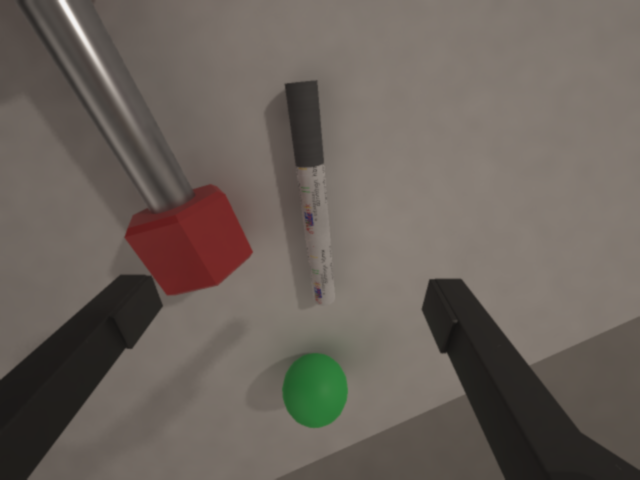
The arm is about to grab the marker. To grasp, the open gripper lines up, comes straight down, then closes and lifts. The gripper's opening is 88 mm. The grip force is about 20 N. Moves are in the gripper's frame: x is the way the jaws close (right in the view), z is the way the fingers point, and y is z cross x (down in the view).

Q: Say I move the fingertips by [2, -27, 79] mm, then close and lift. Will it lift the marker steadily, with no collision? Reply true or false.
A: false
